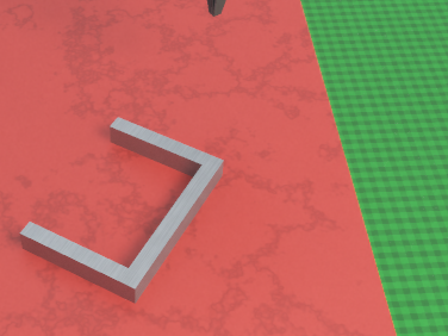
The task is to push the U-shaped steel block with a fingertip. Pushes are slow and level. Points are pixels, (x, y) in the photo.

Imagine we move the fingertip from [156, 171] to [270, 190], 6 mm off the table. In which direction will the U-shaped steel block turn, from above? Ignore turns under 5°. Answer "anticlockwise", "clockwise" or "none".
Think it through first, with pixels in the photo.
In the photo, it goes mostly right.
The center of mass is at [143, 211].
The push's line passes above the center of mass.
Pushing right, above the center of mass, turns it clockwise.
Answer: clockwise
